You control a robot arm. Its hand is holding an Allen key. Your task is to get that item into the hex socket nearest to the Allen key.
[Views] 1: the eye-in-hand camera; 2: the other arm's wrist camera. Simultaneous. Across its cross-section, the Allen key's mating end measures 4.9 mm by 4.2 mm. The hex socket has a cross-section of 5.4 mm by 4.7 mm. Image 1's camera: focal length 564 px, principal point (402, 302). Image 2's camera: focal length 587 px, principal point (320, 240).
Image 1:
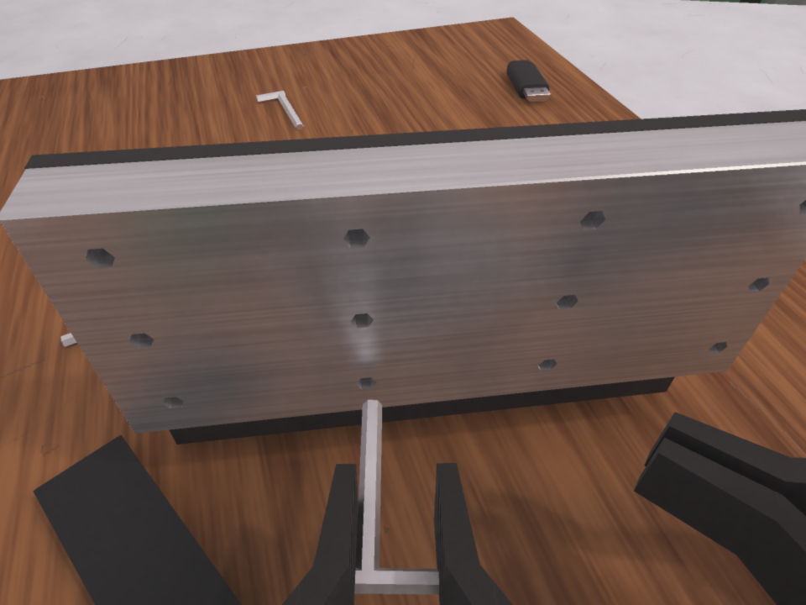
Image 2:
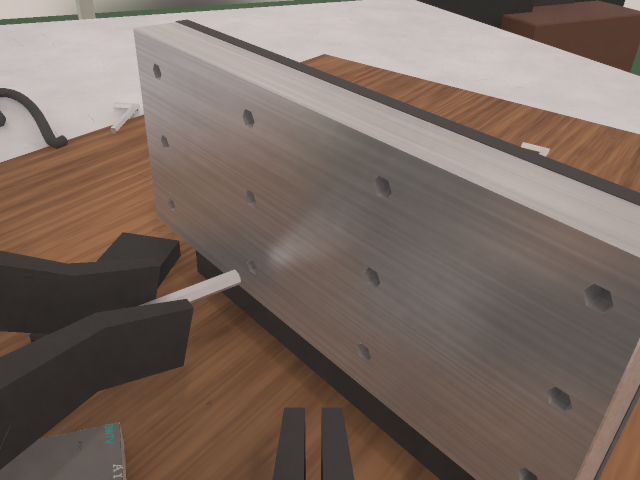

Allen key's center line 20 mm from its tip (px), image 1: (370, 480)
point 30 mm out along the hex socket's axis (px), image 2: (164, 306)
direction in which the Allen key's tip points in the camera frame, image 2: [0.82, -0.31, 0.49]
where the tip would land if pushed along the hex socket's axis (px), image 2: (254, 269)
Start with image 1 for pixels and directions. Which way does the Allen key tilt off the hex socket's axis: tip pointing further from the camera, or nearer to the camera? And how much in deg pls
2° nearer
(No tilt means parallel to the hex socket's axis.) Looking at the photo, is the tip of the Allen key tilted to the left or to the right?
To the right.
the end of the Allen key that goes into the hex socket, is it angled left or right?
right
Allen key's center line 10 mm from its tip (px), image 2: (207, 288)
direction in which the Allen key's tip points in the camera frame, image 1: [-0.01, -0.74, 0.67]
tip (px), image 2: (237, 276)
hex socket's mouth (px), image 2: (252, 266)
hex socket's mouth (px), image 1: (366, 383)
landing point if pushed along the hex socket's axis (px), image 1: (370, 383)
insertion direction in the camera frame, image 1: [-0.13, -0.72, 0.69]
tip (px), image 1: (372, 403)
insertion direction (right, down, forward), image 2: [0.74, -0.34, 0.58]
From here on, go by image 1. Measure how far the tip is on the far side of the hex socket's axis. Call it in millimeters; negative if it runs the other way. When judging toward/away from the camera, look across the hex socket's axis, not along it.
0.4
